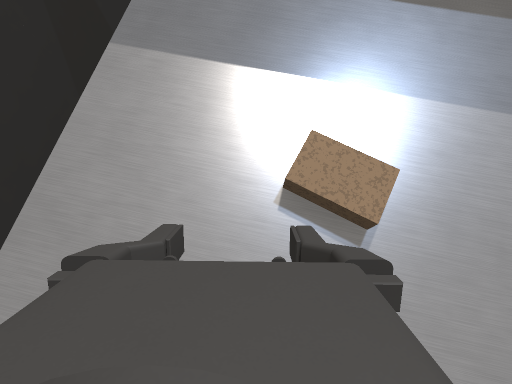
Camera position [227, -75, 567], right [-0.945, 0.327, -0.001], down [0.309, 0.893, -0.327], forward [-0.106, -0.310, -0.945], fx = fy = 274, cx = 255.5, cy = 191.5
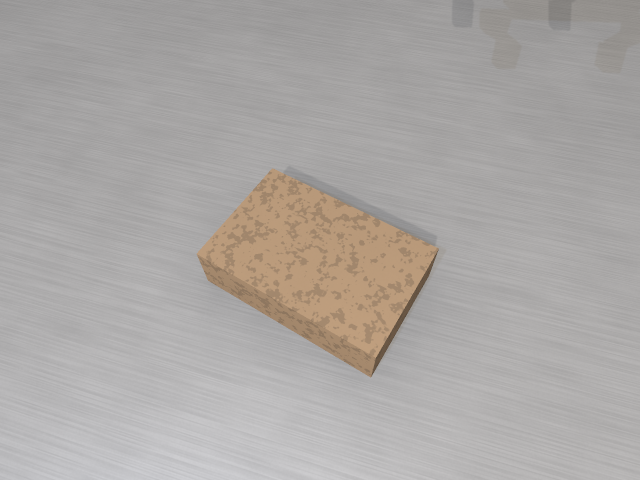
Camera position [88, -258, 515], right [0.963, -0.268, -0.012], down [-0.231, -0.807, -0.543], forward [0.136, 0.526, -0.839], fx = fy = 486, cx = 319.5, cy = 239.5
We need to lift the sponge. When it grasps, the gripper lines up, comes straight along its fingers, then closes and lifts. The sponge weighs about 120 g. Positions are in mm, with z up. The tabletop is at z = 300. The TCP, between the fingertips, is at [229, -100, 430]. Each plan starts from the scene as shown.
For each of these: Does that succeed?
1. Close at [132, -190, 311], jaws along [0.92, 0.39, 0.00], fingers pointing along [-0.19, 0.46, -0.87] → No.
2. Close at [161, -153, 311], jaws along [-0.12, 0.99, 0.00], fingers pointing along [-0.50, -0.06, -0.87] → No.
